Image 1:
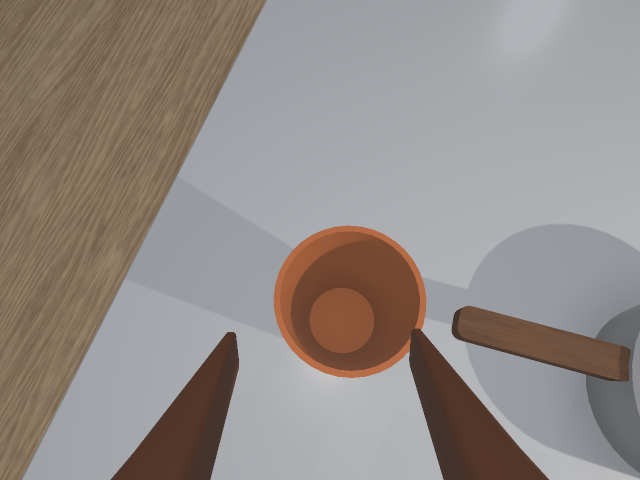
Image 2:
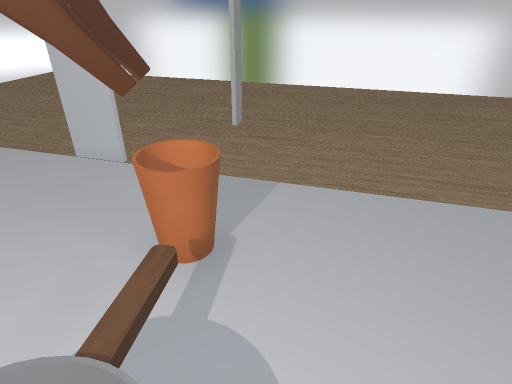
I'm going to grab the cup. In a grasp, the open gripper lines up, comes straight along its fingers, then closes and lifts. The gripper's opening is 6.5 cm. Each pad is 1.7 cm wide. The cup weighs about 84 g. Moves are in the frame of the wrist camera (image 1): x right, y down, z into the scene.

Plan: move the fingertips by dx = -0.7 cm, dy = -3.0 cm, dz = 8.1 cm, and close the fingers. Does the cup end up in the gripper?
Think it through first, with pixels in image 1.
Open fingertips: (253, 258) and (367, 256)
Their height above the table: 10.9 cm
Way in: clear.
The fingers overlap it by 1.1 cm from their tips.
Width at the pads: 1.7 cm
Once gripped, the pads press on it about 10° from head-on.
Weight: about 84 g
Center of mass: (344, 311)
The pads can hold that.
Answer: Yes.

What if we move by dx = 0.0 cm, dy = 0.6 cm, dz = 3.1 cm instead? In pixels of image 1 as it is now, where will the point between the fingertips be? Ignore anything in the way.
(323, 343)
